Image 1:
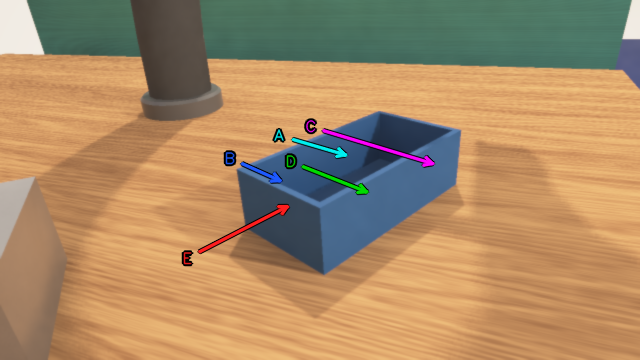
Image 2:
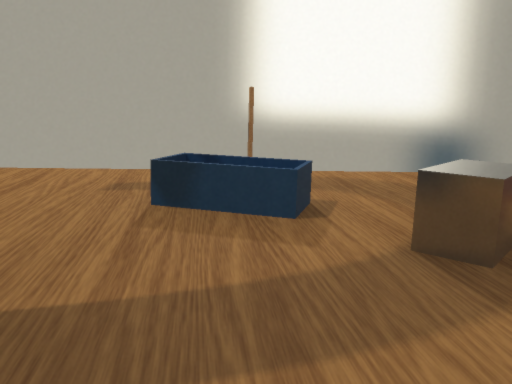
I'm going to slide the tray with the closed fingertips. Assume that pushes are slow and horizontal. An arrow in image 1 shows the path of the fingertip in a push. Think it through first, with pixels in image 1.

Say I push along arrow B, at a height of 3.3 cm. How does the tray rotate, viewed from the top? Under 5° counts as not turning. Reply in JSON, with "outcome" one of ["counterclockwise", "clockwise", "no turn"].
Center of mass: [356, 184]
Path: [242, 163] to [280, 180]
Looking along the push, its line passes 5.0 cm right of the center of mass.
Pushing on the right turns it counterclockwise.
Answer: {"outcome": "counterclockwise"}
